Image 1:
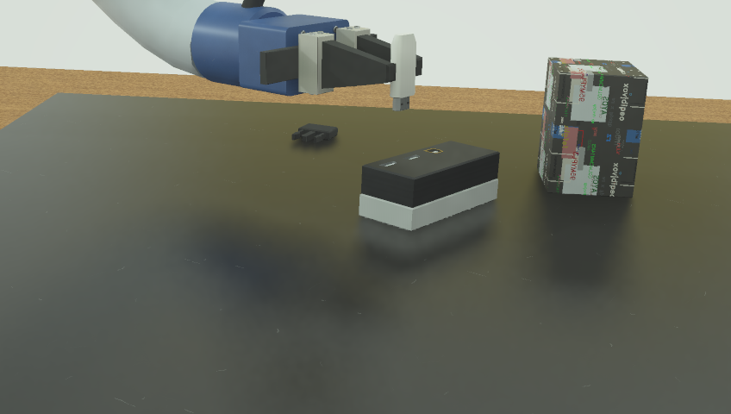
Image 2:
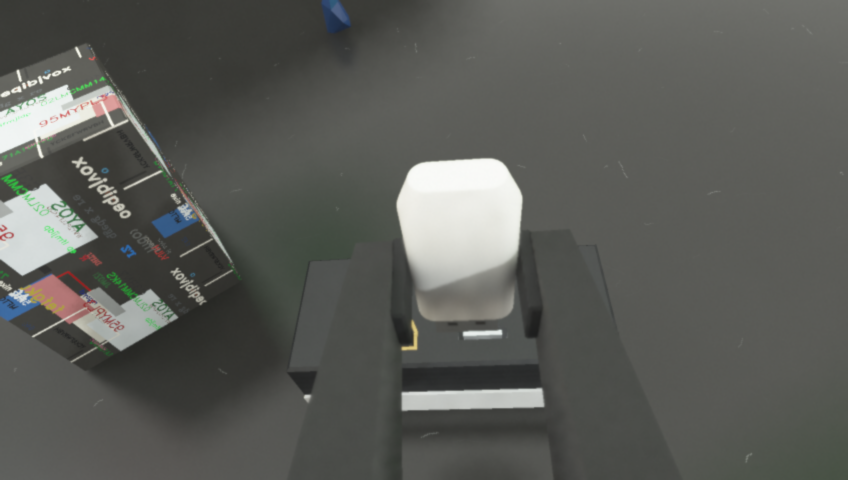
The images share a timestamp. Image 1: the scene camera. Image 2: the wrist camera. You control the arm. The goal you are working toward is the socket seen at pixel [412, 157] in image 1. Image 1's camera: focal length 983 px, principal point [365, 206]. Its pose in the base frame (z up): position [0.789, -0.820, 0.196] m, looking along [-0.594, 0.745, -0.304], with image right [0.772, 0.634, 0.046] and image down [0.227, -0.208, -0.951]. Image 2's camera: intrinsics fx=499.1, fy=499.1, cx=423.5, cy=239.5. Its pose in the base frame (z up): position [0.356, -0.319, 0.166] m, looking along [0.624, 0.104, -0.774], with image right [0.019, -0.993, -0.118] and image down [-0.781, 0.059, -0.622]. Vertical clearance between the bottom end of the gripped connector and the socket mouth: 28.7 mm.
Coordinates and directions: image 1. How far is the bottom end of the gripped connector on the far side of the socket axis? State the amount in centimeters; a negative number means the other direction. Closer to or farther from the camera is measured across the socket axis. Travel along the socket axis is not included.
+1.06
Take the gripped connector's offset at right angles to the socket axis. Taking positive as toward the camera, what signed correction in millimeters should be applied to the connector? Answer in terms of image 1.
+10.6 mm
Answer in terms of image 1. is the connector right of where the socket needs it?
no
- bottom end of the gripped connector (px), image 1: [401, 109]
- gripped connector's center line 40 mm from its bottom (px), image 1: [403, 47]
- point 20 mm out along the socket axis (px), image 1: [414, 127]
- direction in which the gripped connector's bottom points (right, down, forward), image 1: [-0.02, 0.95, 0.31]
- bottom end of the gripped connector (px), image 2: [466, 323]
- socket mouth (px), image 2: [482, 331]
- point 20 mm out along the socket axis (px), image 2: [480, 295]
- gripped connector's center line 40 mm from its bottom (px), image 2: [459, 211]
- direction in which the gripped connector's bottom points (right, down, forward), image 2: [0.10, 0.61, 0.79]
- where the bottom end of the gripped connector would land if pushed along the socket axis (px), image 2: [472, 374]
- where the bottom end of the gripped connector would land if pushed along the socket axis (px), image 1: [399, 152]
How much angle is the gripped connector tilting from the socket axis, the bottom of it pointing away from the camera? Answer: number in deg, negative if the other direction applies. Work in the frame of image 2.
+1
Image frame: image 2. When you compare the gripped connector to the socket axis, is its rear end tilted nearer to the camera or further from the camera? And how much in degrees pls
nearer, 1°
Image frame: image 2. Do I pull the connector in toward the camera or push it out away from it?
Push it out away from the camera, 13.0 mm.
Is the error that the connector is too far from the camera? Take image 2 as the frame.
No
